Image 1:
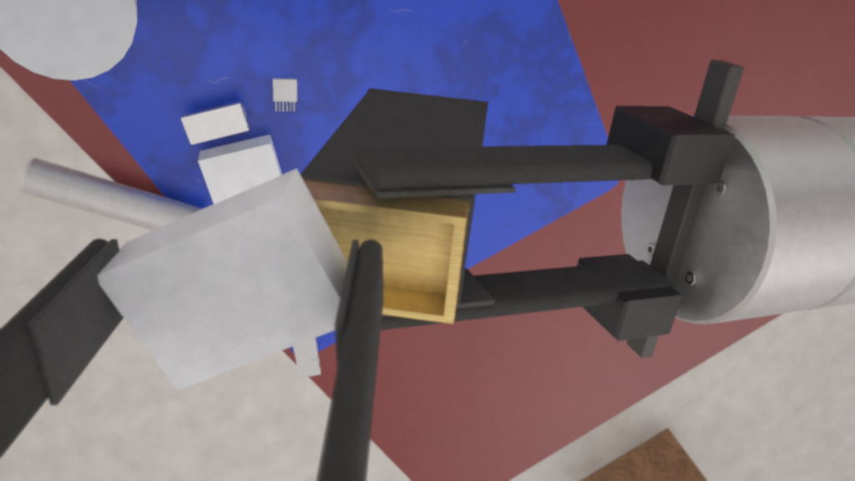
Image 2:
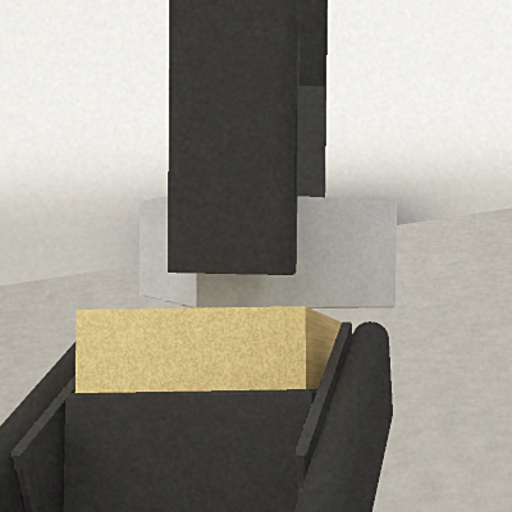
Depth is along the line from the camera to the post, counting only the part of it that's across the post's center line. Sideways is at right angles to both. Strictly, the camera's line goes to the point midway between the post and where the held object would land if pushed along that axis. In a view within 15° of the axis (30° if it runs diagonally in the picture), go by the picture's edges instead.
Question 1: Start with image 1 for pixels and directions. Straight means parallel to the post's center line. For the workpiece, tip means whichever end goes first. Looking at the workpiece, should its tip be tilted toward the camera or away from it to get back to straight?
toward

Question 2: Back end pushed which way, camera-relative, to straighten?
Away from the camera.

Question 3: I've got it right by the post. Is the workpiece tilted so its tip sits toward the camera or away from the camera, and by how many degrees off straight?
Tip away from the camera, 5.1°

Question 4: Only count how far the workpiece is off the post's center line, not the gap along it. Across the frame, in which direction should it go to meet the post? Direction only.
right

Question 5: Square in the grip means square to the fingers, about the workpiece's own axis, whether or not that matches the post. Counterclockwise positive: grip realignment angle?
-24.0°

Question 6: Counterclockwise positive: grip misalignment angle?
+24.0°

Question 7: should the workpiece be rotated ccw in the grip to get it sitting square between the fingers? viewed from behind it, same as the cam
no

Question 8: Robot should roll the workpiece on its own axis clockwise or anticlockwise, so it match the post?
clockwise

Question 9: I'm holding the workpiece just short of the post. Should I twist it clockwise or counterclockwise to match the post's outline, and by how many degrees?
Clockwise, 28.4 degrees.

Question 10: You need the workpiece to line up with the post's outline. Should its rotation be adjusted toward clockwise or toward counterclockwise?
It should be adjusted toward clockwise.

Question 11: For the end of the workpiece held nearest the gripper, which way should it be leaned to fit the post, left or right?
left

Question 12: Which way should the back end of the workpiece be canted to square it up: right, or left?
It should be canted left.
